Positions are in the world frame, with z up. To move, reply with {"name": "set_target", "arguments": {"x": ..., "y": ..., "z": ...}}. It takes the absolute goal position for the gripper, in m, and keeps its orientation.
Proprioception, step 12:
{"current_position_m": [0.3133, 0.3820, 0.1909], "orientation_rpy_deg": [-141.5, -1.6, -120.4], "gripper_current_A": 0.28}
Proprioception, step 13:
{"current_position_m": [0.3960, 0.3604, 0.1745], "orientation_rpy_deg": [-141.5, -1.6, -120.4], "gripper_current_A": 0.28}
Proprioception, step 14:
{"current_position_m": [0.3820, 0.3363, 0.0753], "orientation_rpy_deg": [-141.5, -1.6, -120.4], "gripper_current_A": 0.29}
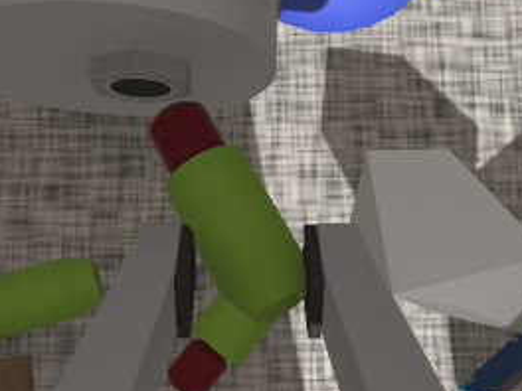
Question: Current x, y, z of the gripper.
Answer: [0.3820, 0.3363, 0.0753]
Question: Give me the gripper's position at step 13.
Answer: [0.3960, 0.3604, 0.1745]
